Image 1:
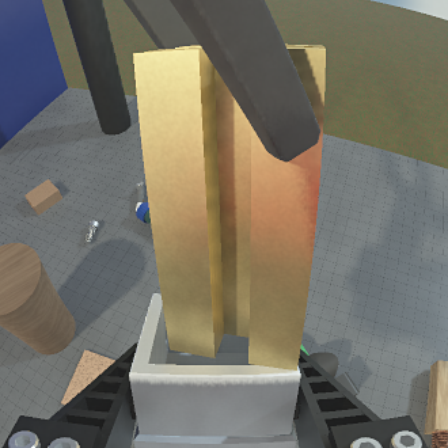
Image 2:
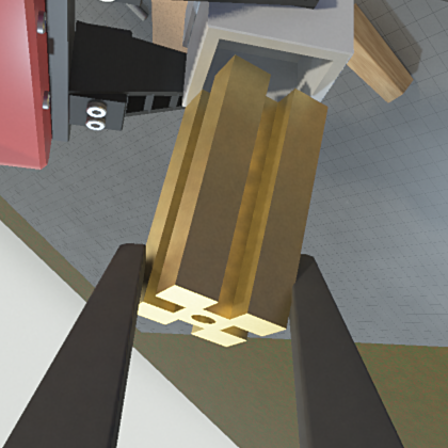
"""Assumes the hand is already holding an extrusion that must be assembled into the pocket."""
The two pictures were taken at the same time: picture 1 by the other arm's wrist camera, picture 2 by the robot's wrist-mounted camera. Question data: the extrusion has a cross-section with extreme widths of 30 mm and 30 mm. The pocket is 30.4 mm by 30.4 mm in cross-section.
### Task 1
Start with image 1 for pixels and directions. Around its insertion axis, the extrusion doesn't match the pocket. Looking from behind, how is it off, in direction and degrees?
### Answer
Clockwise by 15.6°
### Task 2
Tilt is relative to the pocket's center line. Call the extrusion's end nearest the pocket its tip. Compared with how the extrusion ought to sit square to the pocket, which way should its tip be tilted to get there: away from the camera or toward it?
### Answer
Toward it
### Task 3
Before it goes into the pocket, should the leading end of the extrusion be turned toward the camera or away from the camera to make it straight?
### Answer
toward
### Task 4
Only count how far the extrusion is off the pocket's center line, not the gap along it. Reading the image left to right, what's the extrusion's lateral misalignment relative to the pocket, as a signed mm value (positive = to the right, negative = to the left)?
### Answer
+8 mm
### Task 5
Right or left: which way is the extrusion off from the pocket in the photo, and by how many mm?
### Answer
Right, 8 mm
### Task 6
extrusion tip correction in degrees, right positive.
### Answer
-1.7
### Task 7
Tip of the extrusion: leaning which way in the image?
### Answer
Right
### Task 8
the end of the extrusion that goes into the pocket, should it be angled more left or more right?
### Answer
left
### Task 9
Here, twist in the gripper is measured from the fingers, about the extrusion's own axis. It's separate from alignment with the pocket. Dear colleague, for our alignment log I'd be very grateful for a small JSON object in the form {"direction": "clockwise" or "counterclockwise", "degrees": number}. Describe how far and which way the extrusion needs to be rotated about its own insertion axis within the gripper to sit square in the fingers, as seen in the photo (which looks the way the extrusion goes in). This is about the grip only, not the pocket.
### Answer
{"direction": "counterclockwise", "degrees": 25.7}
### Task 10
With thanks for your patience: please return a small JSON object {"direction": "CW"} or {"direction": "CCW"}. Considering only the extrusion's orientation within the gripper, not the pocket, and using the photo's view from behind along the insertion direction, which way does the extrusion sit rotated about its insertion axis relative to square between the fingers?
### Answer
{"direction": "CW"}
